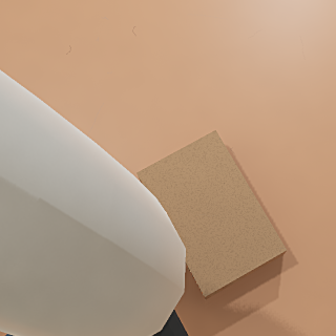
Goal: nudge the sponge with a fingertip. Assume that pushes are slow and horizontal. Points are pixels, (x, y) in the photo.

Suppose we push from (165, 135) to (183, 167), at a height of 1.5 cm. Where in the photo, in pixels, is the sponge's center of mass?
(210, 214)

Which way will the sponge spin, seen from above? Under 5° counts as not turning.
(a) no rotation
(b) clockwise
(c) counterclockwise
a
